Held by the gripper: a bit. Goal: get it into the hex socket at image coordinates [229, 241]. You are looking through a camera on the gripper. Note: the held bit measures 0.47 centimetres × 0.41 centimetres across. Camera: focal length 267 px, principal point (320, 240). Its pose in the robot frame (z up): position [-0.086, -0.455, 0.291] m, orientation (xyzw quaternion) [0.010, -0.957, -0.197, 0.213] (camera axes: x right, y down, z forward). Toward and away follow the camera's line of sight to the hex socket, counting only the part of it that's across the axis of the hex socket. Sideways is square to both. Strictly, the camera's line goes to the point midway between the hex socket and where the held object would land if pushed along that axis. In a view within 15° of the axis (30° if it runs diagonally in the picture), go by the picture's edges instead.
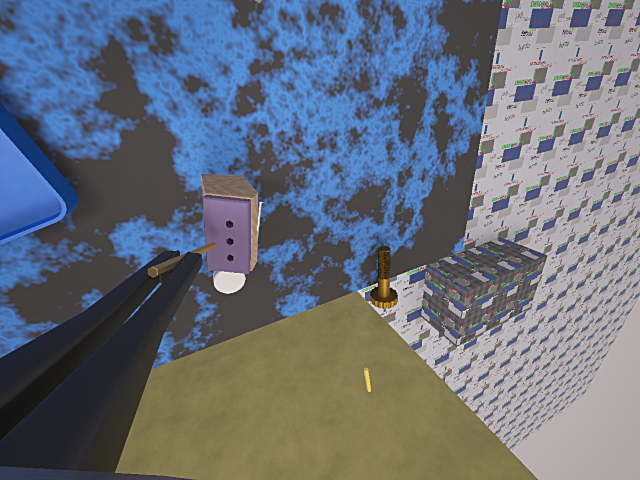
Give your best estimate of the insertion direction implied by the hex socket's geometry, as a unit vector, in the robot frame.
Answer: [-0.42, 0.00, -0.91]

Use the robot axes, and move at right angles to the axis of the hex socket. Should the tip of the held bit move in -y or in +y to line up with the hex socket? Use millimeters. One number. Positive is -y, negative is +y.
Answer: 0

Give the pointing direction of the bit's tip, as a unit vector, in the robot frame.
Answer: [-0.39, 0.24, -0.89]

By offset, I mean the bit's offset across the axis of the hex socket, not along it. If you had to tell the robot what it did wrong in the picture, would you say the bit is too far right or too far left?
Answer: I'd say it's too far left.

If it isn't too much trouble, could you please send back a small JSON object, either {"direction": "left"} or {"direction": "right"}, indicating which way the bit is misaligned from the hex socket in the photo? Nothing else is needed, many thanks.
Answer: {"direction": "left"}

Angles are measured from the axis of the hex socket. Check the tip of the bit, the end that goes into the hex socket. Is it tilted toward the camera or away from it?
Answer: Away from it

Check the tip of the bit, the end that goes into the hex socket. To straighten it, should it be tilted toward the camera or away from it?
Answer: Toward the camera

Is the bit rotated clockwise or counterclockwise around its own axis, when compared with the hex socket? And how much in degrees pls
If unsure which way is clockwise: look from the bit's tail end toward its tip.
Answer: Hard to tell from this view: probably between 20° clockwise and 19° counterclockwise. I'd look again from closer, or from another side.

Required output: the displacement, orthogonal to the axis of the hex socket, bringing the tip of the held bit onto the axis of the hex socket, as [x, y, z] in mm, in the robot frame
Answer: [-7.3, -0.2, 3.4]

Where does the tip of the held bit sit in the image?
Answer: (213, 245)

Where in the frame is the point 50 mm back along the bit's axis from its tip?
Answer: (175, 262)

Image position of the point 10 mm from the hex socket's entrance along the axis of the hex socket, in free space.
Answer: (224, 247)

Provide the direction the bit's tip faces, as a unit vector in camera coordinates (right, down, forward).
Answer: [-0.03, -0.14, 0.99]

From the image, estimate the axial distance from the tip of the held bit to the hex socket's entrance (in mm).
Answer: 8 mm

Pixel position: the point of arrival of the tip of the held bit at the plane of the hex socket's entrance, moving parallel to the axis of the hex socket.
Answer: (218, 240)

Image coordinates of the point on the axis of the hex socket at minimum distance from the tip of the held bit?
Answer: (225, 246)
